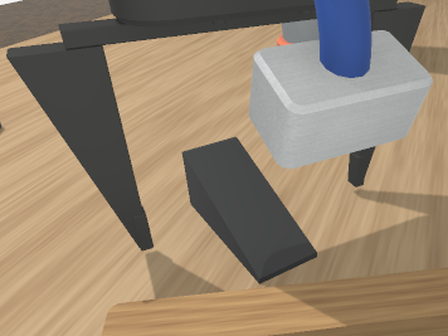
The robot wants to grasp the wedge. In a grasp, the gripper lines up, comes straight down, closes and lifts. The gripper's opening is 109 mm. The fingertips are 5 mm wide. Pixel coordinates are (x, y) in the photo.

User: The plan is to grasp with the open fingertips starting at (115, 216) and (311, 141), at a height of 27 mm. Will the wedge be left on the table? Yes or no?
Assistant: Yes
